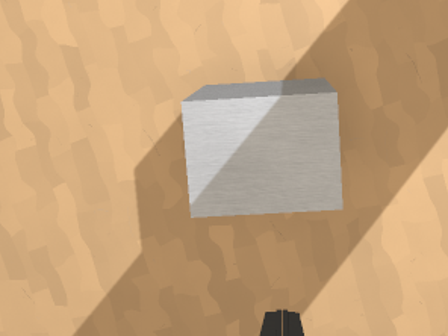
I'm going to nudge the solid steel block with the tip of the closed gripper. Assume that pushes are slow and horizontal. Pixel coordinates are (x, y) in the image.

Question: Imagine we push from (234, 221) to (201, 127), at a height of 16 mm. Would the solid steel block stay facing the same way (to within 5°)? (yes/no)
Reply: no
